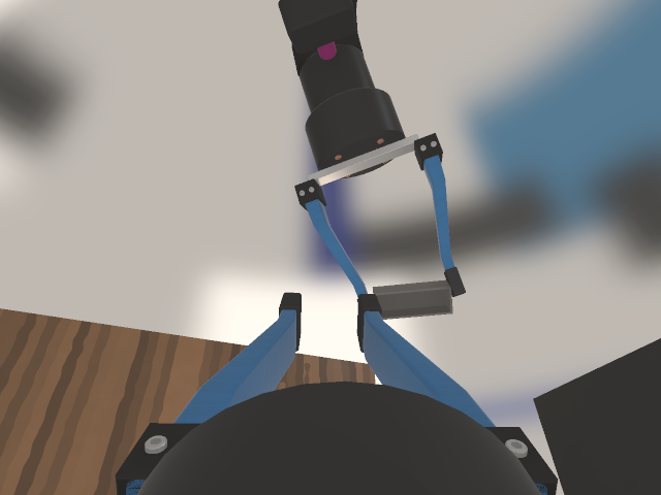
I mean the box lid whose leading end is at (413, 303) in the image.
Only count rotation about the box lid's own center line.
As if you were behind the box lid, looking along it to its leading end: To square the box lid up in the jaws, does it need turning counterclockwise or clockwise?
clockwise
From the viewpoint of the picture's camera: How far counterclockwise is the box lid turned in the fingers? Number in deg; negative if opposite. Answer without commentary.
-13.6
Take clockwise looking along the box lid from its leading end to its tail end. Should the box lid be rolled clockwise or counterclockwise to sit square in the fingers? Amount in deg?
13.6 degrees counterclockwise
